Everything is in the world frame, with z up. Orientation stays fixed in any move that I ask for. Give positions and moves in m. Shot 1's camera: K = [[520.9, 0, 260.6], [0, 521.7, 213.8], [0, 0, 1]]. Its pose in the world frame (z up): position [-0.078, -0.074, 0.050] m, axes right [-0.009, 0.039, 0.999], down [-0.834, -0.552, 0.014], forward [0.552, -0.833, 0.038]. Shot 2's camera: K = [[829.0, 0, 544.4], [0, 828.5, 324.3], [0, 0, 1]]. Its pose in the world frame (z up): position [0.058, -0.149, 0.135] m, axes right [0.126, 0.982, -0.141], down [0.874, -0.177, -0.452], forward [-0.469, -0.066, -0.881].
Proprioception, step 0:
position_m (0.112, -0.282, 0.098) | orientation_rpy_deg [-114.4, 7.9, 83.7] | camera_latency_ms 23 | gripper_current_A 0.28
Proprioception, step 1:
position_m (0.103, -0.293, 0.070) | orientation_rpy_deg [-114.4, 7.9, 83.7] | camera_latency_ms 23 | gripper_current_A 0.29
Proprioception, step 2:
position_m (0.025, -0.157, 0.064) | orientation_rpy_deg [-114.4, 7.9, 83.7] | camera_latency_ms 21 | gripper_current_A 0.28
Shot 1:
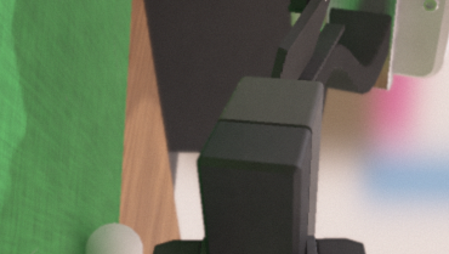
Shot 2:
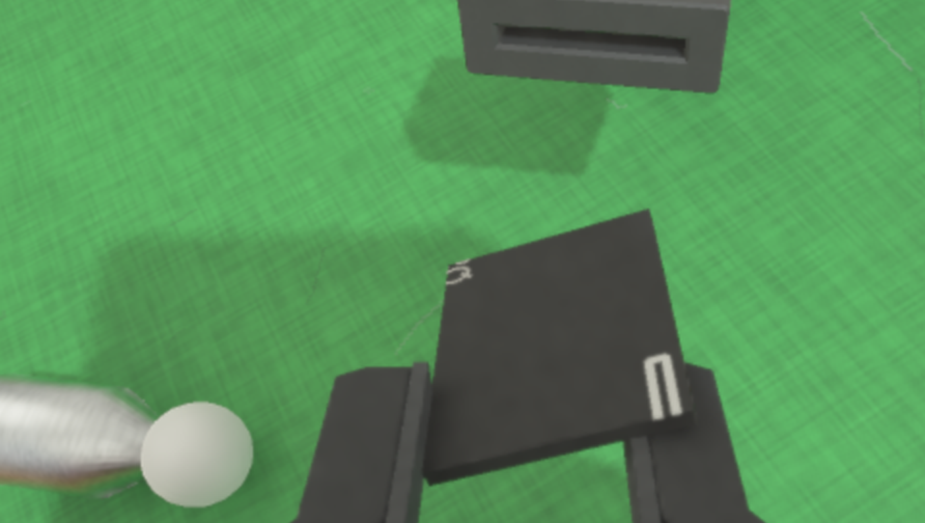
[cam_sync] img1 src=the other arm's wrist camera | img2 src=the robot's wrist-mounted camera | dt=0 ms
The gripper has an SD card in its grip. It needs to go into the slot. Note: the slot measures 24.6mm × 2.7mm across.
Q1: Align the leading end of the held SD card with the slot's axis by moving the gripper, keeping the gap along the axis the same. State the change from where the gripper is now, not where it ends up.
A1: (-0.002, 0.001, 0.007)
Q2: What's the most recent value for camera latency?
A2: 21 ms
